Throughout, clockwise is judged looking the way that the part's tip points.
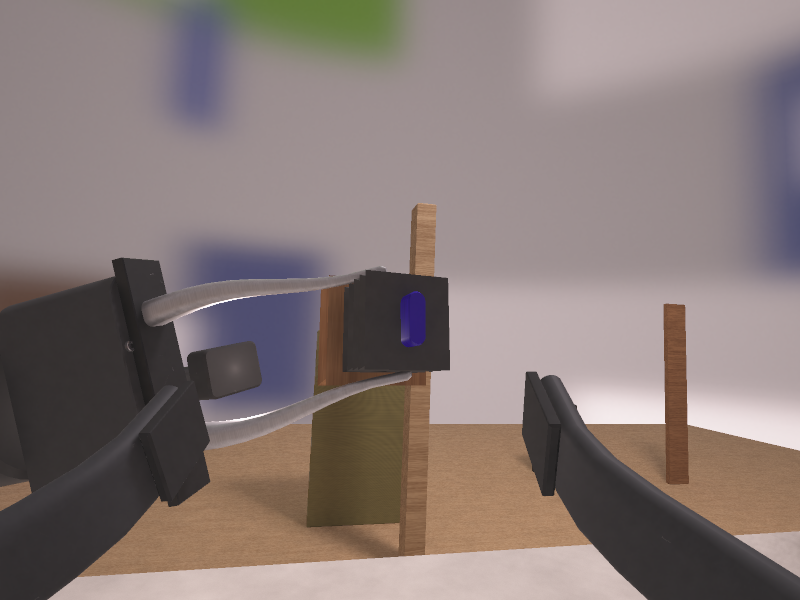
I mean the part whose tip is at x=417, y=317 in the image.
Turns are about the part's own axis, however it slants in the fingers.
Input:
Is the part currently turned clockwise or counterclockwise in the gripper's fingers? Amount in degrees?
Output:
counterclockwise, 16°
